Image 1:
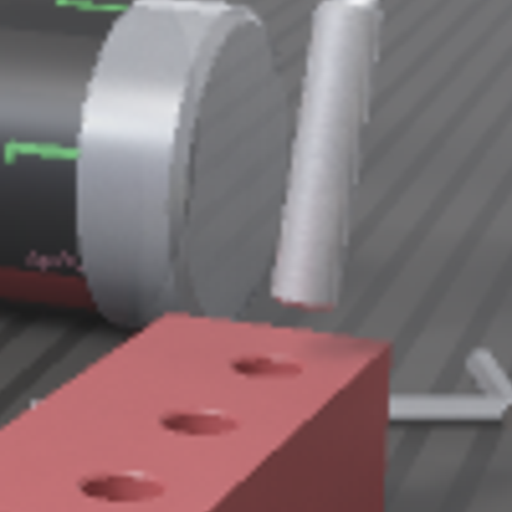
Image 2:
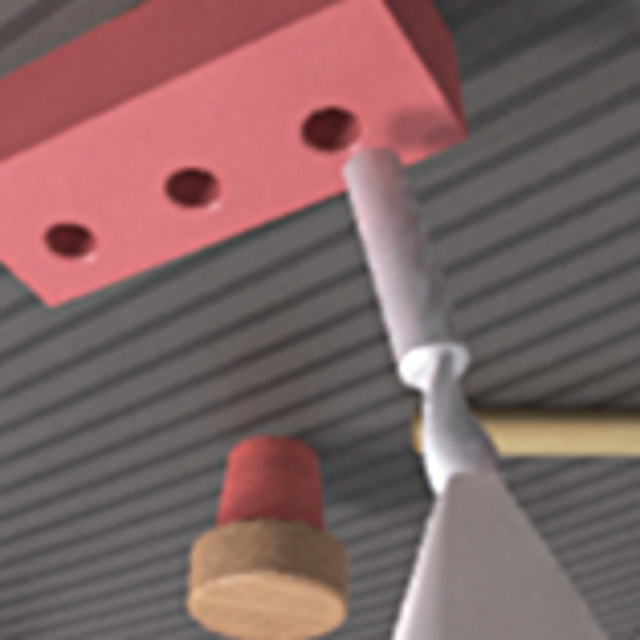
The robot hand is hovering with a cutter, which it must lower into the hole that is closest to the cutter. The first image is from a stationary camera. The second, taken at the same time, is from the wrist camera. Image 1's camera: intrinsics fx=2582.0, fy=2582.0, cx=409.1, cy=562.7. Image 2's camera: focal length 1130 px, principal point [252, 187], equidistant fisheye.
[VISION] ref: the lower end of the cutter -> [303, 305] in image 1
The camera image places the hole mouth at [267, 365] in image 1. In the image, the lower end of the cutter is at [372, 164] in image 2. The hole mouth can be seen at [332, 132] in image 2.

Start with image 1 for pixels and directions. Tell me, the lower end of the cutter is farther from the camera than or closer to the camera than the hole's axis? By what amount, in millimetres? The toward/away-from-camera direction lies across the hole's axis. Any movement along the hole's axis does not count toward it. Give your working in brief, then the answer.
Image 1: leading end at [303, 305], hole at [267, 365]
Image 2: leading end at [372, 164], hole at [332, 132]
Let g be the gap along the axis, d the offset away from image 1's camera, and s the offset to the right in image 1
s ≈ 4.0 mm
In image 1 it looks 7.3 mm out along the axis: 0.96 g + 0.29 d = 7.3
In image 2 it looks 4.5 mm out along the axis: 0.66 g - 0.54 d + 0.53 s = 4.5
Solving: g = 6.5 mm, d = 3.6 mm
Answer: 3.6 mm farther
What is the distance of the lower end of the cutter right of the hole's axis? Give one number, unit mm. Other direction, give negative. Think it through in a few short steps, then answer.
Leading end at [303, 305], hole at [267, 365]
Gap along the axis ≈ 6.6 mm
Pushed straight in, it lands at [301, 358]
Its miss has a component of 33.3 px right
Scale that way ≈ 8.37 px/mm
Offset = 33.3 / 8.37 = 4.0 mm
Answer: 4.0
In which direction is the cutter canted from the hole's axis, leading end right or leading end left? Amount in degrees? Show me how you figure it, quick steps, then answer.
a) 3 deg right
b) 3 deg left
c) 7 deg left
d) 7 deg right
Leading end at [303, 305]
30 mm back along its center line: [344, 52]
If it were straight, that would be at [312, 53]
The difference has a component of 32.2 px right
At about 8.63 px/mm, that's 32.2 / 8.63 = 3.7 mm
Its back end leans asin(3.7 / 30) = 7° that way, so its leading end points left
Answer: c
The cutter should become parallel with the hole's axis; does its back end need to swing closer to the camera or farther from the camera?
Closer
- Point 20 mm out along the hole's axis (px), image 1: [273, 200]
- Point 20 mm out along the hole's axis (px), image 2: [334, 235]
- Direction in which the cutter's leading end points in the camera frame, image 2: [-0.14, -0.68, 0.72]
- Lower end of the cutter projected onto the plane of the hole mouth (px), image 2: [370, 132]
